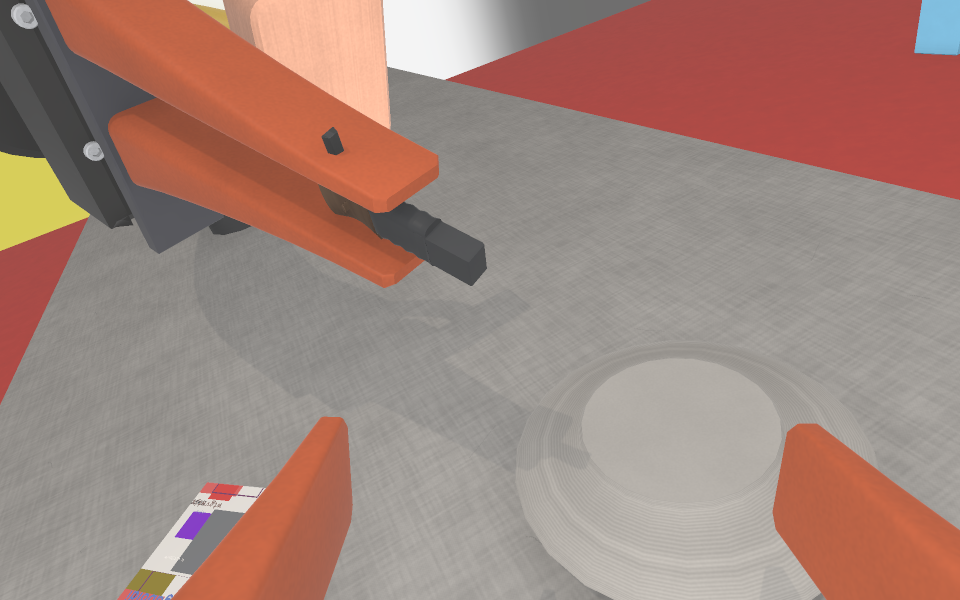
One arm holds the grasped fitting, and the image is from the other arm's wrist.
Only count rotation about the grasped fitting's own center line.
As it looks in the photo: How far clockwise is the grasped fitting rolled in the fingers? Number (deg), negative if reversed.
-13

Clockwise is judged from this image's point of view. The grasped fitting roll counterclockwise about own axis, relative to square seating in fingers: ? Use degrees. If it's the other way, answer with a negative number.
13

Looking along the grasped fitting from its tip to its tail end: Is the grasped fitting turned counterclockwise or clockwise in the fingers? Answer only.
Counterclockwise

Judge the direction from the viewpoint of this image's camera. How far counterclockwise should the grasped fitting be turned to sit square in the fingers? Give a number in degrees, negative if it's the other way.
-13
